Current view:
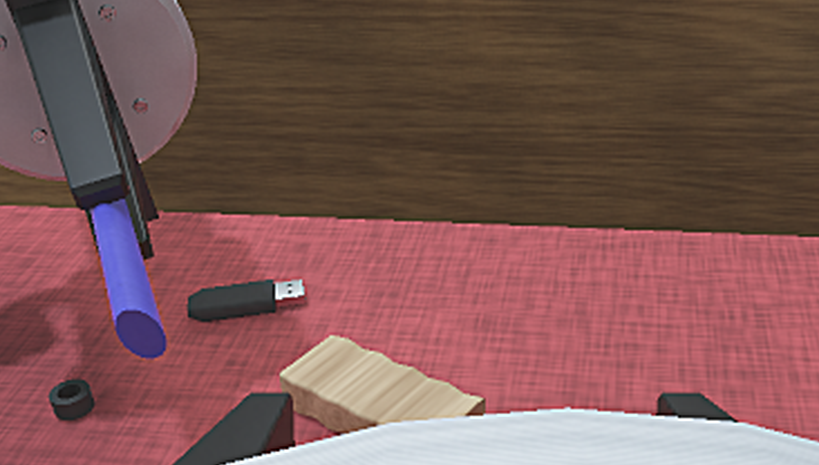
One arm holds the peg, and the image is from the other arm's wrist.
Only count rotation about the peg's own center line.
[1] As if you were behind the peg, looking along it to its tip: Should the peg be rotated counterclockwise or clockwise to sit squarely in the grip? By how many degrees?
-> counterclockwise, 17 deg

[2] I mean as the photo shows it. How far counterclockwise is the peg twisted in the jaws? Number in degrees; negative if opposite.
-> +17

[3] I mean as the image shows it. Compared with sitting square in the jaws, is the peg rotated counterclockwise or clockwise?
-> counterclockwise

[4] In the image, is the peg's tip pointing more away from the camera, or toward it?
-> toward

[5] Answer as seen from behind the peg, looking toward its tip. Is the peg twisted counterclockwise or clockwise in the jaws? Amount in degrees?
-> clockwise, 17 deg
